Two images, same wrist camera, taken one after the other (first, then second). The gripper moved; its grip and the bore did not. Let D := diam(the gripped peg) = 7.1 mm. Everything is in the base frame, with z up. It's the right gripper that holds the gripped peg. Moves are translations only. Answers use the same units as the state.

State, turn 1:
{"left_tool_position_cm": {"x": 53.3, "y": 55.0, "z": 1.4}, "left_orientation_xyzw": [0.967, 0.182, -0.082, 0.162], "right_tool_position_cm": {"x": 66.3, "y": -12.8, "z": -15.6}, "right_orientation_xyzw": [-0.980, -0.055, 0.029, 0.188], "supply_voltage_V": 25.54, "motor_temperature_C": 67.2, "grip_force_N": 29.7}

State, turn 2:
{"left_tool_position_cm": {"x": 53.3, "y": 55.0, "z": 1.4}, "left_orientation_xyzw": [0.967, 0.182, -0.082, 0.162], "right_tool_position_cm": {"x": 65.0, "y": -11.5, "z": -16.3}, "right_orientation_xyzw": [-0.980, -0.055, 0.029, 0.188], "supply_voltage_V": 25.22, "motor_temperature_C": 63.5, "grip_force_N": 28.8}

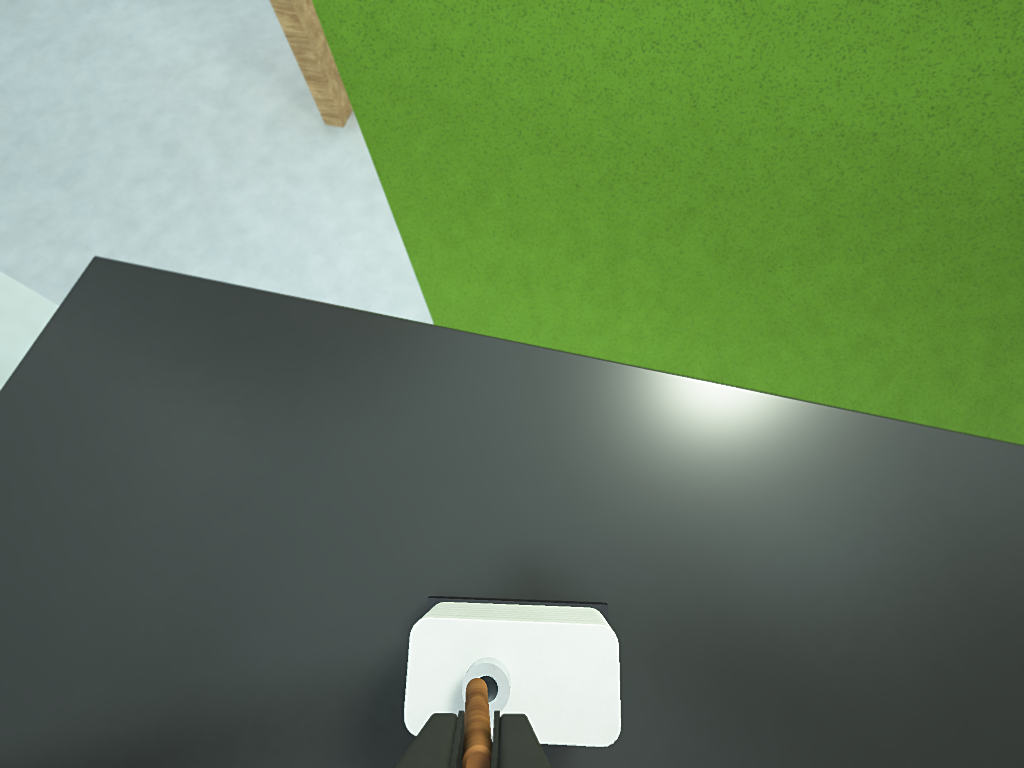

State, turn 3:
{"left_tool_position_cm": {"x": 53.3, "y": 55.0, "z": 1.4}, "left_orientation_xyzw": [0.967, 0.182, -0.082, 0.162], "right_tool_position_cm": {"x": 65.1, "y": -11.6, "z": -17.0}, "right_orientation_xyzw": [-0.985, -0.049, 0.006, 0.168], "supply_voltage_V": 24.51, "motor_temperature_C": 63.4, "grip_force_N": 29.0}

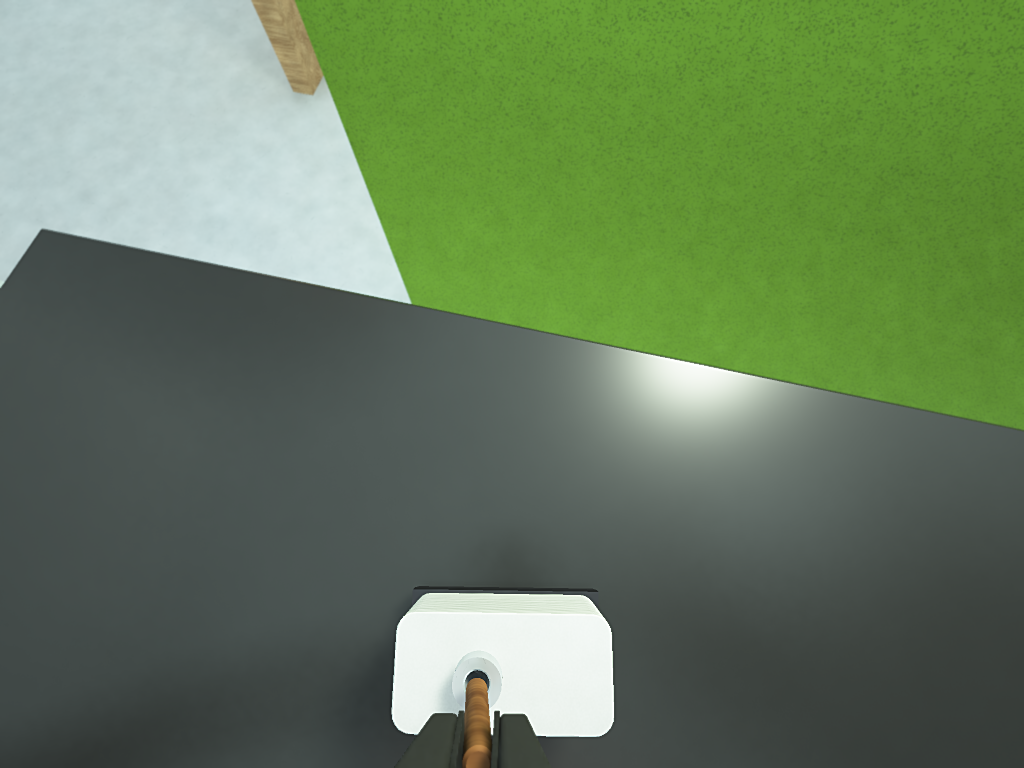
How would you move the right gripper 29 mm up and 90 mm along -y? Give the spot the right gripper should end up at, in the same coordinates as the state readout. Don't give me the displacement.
{"x": 65.1, "y": -20.6, "z": -14.1}

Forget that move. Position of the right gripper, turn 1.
{"x": 66.3, "y": -12.8, "z": -15.6}
